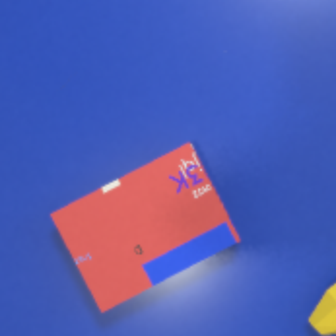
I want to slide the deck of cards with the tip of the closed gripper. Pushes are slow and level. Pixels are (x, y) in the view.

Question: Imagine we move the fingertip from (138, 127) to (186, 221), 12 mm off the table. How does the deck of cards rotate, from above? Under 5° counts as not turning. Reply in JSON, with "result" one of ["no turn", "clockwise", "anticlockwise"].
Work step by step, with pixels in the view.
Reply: In the view, it goes mostly down.
The center of mass is at (148, 226).
The push's line passes right of the center of mass.
Pushing down, right of the center of mass, turns it clockwise.
Answer: {"result": "clockwise"}
